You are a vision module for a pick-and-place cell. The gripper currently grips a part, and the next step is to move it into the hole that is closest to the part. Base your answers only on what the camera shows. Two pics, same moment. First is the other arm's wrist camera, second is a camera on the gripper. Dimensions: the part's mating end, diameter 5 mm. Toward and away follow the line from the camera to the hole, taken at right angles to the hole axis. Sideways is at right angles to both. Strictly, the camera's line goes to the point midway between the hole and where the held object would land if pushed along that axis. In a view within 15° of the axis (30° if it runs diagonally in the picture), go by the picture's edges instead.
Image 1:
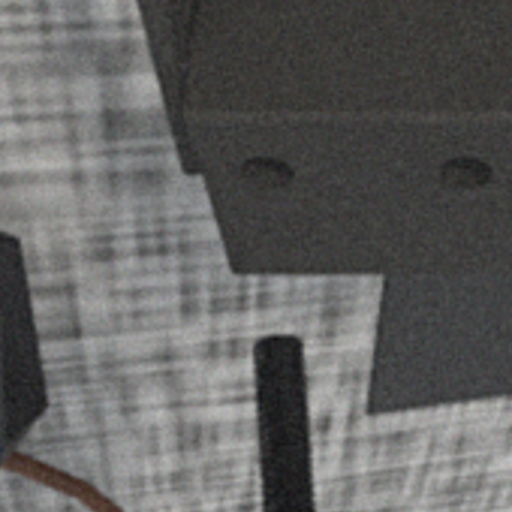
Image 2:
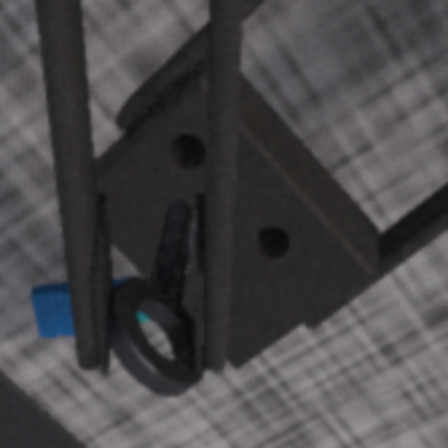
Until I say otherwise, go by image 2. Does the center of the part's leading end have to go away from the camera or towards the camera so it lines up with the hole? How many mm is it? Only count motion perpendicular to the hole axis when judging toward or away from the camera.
0 mm
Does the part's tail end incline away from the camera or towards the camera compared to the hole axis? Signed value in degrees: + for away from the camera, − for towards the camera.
6
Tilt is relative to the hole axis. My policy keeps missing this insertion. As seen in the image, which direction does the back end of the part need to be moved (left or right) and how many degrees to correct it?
Left, 6 degrees
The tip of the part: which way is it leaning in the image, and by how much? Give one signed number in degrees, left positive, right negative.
6°
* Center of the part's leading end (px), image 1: (278,344)
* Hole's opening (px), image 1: (266,173)
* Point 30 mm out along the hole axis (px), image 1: (236,443)
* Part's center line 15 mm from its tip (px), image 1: (288,499)
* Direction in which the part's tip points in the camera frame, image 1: [-0.13, -0.84, 0.52]
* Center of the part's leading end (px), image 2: (183,213)
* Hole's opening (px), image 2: (187,151)
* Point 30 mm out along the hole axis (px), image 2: (149,231)
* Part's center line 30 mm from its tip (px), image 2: (154,341)
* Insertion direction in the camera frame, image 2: [0.20, -0.56, 0.80]
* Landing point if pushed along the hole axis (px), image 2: (206,160)
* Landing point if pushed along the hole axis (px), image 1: (295,166)
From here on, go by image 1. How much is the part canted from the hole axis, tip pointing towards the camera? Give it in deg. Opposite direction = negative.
1
